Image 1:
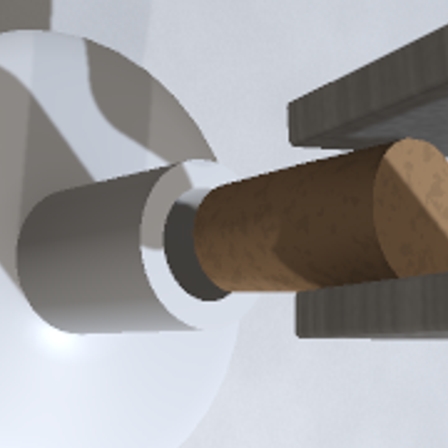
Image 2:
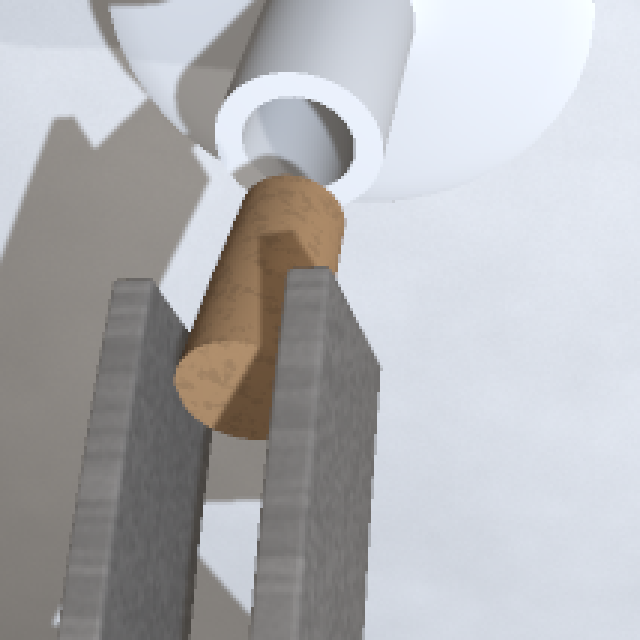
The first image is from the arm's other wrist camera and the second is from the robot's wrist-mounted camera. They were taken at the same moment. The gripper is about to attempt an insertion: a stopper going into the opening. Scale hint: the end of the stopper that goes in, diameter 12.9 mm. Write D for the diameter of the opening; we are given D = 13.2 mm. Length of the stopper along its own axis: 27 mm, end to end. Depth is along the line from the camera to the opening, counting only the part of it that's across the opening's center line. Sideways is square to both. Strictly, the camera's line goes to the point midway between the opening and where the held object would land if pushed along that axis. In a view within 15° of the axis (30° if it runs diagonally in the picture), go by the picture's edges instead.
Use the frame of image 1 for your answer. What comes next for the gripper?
Shift the stopper 4 mm away from the camera. Then push it straight in.
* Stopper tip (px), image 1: [234, 238]
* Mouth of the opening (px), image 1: [207, 244]
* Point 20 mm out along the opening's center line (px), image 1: [329, 228]
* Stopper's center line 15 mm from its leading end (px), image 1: [333, 225]
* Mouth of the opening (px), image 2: [298, 144]
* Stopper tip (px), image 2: [293, 217]
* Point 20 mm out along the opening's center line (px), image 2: [262, 259]
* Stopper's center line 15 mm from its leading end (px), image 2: [266, 310]
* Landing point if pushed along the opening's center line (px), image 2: [307, 168]
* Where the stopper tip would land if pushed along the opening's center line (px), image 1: [184, 245]
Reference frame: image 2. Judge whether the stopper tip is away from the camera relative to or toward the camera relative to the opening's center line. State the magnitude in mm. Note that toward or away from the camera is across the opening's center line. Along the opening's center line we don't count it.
3 mm away
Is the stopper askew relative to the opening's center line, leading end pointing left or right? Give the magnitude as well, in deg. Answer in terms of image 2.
0°
